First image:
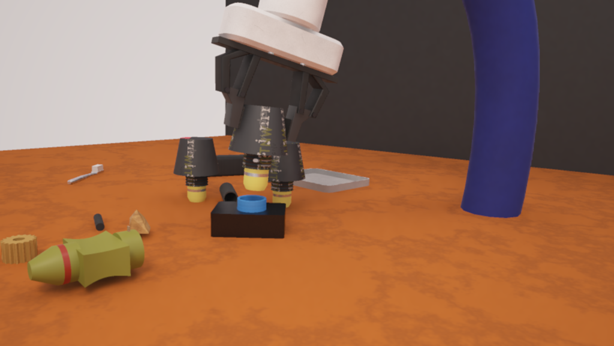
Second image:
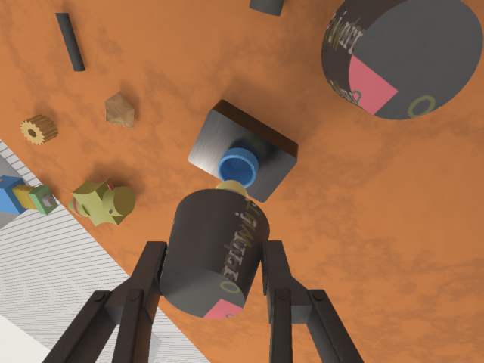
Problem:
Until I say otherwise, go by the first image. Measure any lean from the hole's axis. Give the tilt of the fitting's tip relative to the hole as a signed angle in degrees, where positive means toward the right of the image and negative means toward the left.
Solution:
-4°

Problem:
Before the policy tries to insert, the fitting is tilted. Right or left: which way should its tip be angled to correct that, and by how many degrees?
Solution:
Right, 4 degrees

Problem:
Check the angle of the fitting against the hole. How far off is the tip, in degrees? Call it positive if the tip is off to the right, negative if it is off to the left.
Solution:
-4°

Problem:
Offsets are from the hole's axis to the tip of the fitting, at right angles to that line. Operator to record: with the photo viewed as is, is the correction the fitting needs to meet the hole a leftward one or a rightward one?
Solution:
Leftward

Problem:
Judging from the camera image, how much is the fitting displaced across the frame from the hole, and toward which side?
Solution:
2.9 mm toward the right

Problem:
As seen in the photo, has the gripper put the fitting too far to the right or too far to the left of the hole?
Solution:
It has put it too far to the right.

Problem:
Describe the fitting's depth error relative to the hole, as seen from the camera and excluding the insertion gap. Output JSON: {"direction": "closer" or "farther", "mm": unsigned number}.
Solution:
{"direction": "closer", "mm": 8.0}
